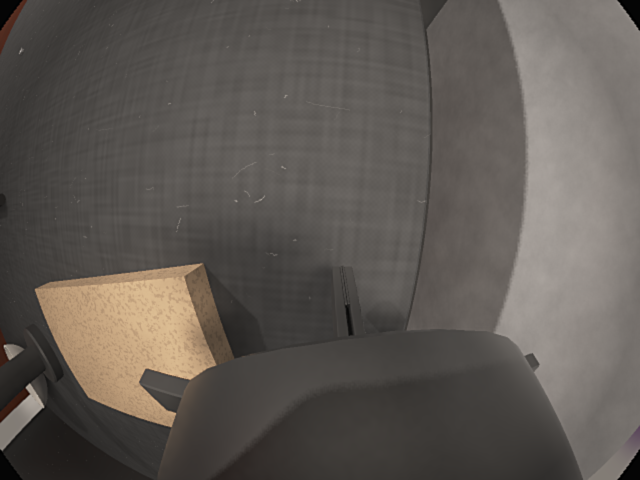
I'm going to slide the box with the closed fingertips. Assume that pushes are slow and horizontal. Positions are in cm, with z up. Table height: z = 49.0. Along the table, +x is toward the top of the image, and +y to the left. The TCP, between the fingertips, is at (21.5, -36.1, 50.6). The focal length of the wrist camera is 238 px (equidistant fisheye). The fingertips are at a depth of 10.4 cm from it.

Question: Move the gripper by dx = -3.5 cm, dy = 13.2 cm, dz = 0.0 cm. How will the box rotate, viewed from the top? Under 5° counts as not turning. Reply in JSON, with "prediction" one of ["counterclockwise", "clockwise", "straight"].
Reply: {"prediction": "counterclockwise"}
